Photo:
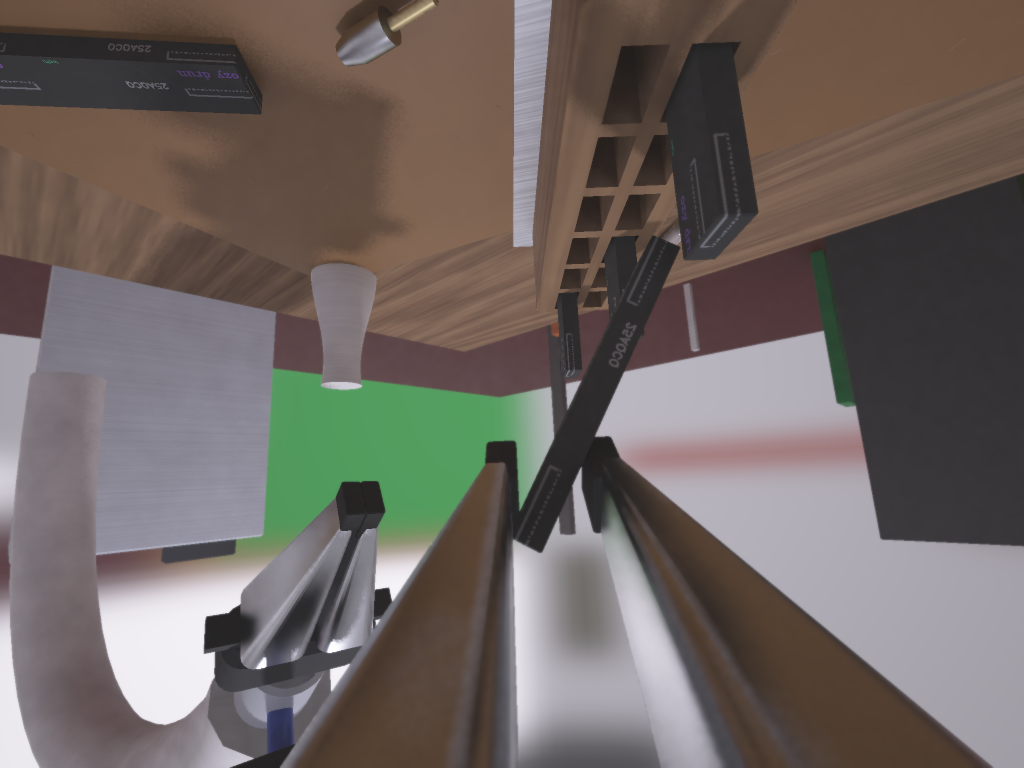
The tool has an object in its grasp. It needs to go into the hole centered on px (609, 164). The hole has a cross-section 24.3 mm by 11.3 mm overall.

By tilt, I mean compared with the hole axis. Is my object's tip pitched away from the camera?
Yes.
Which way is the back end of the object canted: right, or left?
It's canted left.
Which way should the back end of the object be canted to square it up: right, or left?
It should be canted right.
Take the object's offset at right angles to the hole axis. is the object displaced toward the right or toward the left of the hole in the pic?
toward the right
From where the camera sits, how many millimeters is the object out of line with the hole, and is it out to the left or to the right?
11 mm, to the right
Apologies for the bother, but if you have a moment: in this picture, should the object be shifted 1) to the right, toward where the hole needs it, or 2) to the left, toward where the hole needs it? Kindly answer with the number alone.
2
